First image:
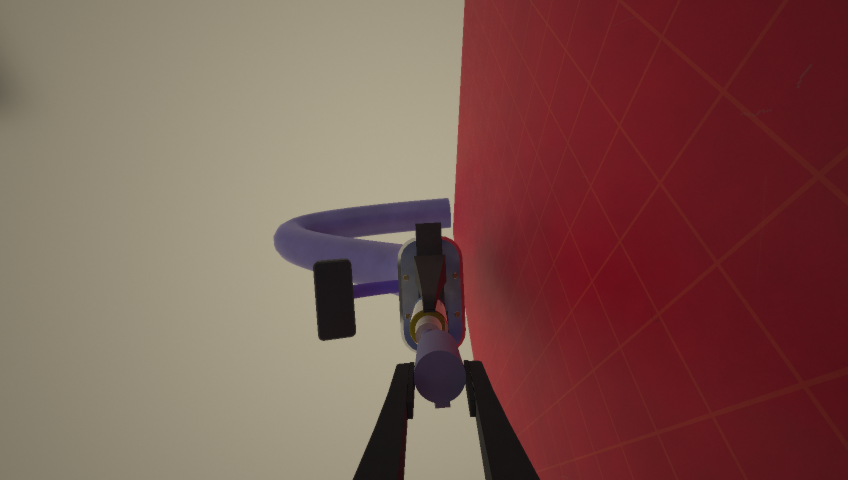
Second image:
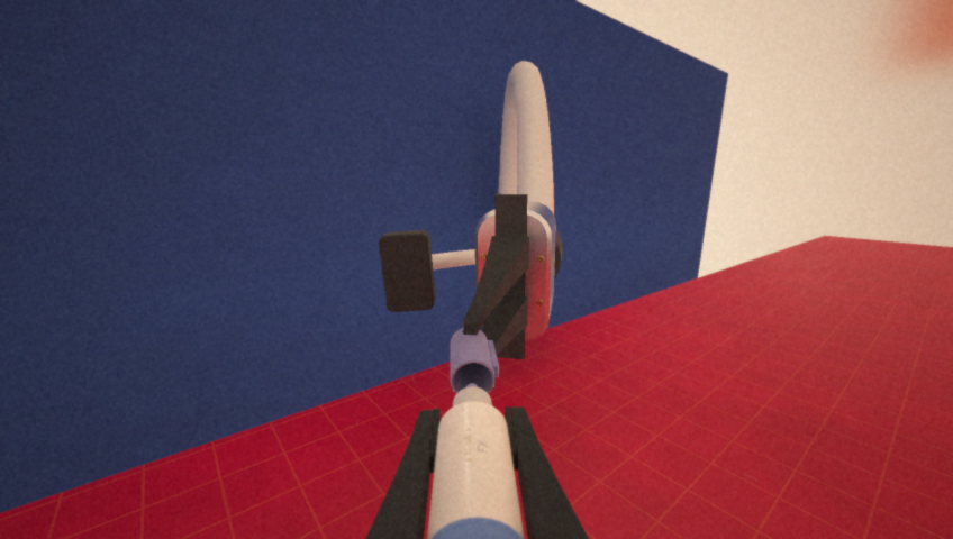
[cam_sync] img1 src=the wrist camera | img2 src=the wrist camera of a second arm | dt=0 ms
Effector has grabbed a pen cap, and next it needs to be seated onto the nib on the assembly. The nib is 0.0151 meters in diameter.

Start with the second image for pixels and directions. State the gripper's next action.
Swing the pen cap's back end 2° right, pivoting on its leading end. Shift the pen cap 4.4 mm towards the camera. Then guide it straight on.
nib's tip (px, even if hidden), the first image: (428, 341)
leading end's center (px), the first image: (437, 350)
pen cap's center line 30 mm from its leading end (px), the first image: (439, 372)
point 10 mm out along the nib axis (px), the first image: (427, 347)
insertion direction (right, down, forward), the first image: [0.03, 0.00, 1.00]
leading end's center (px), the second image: (472, 380)
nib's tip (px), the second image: (471, 388)
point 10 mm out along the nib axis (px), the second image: (471, 374)
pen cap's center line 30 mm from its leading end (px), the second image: (469, 348)
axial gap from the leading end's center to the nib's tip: 12.3 mm
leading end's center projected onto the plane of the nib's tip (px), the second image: (473, 398)
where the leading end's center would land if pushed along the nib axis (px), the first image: (437, 342)
